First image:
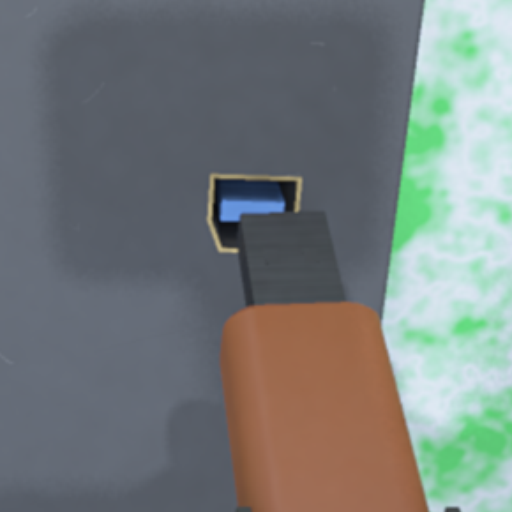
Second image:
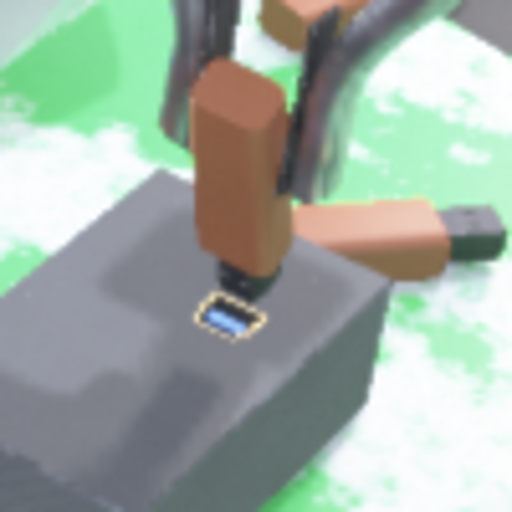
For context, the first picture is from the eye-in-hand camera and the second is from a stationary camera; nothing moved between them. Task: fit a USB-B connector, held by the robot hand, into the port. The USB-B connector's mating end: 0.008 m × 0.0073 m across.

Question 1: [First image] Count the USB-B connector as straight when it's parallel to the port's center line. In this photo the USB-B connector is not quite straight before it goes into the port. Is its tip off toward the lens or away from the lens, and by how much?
Toward the lens, 24°

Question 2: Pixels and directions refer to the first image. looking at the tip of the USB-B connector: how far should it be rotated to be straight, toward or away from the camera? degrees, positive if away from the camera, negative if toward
+24°

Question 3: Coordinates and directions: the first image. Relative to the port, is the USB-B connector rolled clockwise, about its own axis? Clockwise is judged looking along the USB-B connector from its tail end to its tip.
no

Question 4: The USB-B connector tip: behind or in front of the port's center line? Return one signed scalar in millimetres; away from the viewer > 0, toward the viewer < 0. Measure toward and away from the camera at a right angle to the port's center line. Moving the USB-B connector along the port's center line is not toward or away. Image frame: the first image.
-0.5
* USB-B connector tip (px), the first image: (278, 236)
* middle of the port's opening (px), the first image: (253, 214)
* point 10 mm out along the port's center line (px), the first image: (263, 255)
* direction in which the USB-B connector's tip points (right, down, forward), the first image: [-0.05, -0.71, 0.70]
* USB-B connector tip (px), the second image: (246, 280)
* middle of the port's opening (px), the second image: (227, 318)
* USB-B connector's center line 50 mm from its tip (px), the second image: (239, 103)
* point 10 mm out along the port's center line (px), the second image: (236, 267)
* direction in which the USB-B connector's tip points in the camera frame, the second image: [0.08, 0.62, 0.78]
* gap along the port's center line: 7.7 mm
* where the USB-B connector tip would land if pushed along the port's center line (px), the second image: (240, 319)
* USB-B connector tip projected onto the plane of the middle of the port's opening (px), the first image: (269, 205)
